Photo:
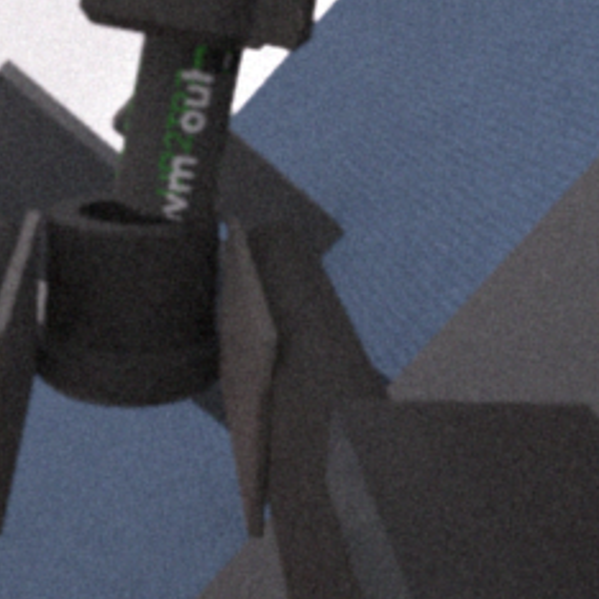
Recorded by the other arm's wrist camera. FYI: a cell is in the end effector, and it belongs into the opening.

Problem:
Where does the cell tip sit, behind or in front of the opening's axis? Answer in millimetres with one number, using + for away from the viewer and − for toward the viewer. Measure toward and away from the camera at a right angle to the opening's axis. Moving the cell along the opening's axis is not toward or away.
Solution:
-1.0
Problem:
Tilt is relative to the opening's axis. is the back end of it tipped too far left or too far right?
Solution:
right
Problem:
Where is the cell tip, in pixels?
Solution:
(161, 206)
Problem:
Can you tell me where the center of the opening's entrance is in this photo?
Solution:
(134, 211)
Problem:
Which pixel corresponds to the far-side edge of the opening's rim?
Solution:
(135, 199)
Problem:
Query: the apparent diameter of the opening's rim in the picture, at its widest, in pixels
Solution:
115
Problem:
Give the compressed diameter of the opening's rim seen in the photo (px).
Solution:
26
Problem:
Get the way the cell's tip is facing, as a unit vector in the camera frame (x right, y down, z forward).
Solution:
[-0.20, 0.97, 0.13]
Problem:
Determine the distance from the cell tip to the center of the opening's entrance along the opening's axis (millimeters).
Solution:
1.1
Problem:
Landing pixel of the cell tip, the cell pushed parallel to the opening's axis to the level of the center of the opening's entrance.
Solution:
(161, 214)
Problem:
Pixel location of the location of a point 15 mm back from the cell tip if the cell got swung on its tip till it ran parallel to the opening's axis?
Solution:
(166, 101)
